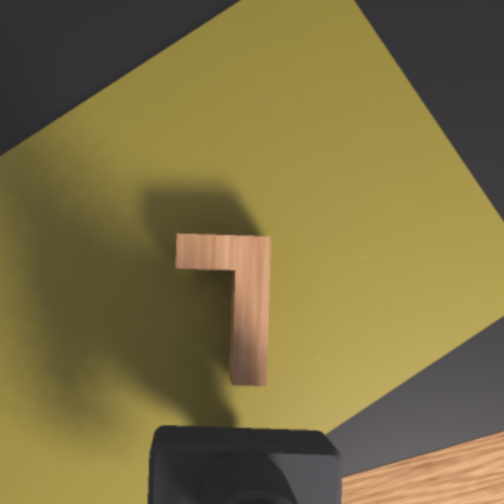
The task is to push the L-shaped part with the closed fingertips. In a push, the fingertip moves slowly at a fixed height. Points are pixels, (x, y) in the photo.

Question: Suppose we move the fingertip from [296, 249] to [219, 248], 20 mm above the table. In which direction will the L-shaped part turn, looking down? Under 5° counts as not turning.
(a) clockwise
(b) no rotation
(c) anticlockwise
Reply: c
